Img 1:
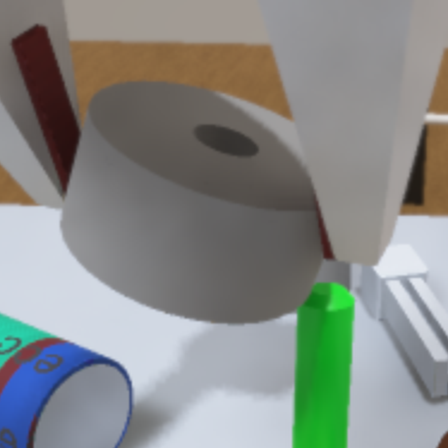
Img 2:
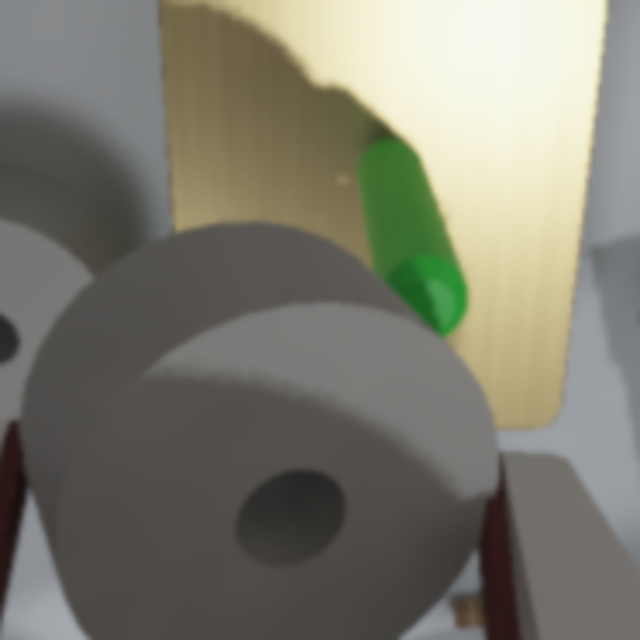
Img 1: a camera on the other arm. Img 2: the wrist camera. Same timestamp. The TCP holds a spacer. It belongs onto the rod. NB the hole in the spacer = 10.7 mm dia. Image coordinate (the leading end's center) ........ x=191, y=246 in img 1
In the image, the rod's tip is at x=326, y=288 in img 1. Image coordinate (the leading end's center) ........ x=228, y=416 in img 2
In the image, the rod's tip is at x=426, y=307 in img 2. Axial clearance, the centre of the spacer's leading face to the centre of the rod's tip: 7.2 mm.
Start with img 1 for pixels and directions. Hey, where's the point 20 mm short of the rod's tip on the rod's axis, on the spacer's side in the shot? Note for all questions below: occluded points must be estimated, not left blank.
x=332, y=175

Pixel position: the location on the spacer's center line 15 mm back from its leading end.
x=217, y=168

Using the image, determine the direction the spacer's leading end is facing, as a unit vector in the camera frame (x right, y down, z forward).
[-0.35, 0.85, 0.40]

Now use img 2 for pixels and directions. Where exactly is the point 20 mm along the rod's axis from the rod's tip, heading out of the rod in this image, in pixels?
x=447, y=387

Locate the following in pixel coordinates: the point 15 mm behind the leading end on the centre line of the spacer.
x=274, y=490

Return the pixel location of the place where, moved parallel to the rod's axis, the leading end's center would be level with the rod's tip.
x=231, y=386

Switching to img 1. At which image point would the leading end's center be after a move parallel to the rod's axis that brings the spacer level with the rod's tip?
x=191, y=287

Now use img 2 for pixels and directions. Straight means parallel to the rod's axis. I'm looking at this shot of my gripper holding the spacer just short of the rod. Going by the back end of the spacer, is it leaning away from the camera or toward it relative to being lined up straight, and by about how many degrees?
Away from the camera, 4°

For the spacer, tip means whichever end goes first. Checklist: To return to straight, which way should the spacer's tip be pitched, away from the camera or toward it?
The tip should be pitched 4° away from the camera.

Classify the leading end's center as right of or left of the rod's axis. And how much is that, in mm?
21 mm left

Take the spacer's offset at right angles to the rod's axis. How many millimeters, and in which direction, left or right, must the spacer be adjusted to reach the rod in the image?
21 mm, right

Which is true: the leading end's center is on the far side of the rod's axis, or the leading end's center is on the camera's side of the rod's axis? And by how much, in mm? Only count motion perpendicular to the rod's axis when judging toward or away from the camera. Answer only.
8 mm to the far side

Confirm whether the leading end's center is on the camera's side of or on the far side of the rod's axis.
far side

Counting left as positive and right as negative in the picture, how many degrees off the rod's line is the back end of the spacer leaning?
-19°

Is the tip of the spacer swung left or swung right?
It's swung left.
